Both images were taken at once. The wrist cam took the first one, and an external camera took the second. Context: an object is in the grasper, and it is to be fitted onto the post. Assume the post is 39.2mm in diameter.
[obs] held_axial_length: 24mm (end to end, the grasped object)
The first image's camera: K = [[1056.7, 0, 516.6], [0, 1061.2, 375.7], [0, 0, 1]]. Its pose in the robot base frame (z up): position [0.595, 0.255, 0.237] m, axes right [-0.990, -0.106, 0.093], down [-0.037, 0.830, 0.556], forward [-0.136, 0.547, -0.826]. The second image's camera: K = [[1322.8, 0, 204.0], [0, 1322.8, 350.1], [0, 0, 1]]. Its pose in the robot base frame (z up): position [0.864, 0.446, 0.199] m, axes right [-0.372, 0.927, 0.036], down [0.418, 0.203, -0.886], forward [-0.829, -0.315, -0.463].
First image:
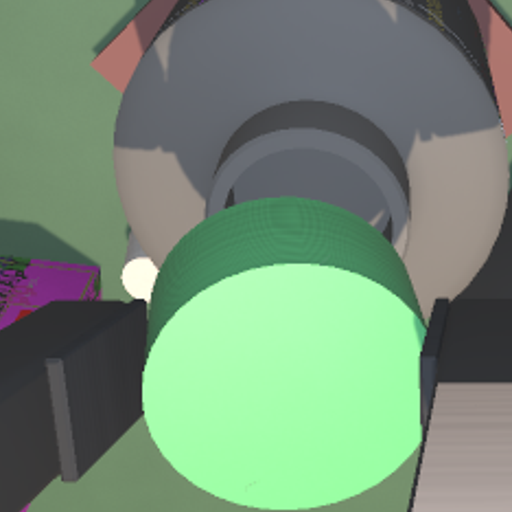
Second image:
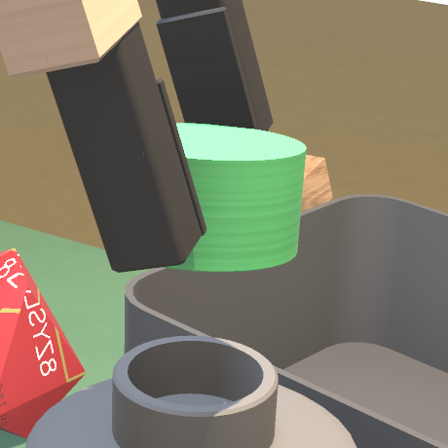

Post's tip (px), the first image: (308, 227)
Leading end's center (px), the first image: (286, 317)
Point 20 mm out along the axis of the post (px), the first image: (300, 277)
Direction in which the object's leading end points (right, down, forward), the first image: [-0.24, -0.53, 0.81]
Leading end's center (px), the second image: (200, 245)
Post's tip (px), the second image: (195, 371)
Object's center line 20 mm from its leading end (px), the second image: (206, 156)
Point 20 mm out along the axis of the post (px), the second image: (198, 295)
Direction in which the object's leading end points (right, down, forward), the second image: [-0.06, 0.94, 0.33]
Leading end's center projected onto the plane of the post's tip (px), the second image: (195, 375)
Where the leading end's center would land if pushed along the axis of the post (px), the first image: (301, 230)
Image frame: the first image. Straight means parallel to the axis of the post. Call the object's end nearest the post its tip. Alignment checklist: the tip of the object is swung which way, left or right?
left
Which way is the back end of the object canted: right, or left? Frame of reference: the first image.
It's canted right.
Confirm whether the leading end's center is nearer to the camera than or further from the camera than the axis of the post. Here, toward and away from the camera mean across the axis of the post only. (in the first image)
Further
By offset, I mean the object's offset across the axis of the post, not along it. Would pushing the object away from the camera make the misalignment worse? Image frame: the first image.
Yes
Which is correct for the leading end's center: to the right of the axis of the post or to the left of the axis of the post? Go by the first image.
Left
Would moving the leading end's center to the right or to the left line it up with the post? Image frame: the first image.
Right
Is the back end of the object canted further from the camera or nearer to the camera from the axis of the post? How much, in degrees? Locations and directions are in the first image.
Nearer, 3°
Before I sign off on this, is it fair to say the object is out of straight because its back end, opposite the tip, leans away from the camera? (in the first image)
No
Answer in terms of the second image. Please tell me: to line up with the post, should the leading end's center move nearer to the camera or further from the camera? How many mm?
Further, 2 mm
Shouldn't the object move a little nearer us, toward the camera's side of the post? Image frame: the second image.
No
